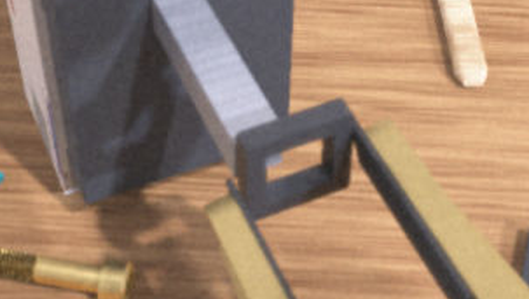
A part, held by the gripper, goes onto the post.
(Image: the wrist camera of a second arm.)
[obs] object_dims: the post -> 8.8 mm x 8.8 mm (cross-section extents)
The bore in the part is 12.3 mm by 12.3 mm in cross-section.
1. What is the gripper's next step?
Shift the part 5 mm to the left and 2 mm nearer to the camera. Then slide it straight on.

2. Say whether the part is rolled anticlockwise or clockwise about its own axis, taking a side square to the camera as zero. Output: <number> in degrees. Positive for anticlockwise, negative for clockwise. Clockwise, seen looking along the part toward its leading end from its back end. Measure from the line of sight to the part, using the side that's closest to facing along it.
-20

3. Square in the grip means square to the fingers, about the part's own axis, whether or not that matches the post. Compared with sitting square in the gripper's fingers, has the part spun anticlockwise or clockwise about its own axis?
Clockwise

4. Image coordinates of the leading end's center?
(289, 151)

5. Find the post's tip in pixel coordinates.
(258, 153)

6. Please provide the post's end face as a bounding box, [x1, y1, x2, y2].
[234, 128, 283, 178]

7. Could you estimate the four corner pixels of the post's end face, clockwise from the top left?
(234, 144), (283, 128), (281, 162), (234, 178)

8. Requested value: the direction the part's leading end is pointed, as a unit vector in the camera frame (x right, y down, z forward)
[-0.40, -0.65, 0.64]

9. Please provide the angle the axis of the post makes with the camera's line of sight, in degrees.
54

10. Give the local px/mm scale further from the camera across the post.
3.5

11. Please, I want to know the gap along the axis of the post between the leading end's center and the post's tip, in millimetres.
1

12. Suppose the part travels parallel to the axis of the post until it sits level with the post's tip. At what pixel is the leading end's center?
(286, 146)
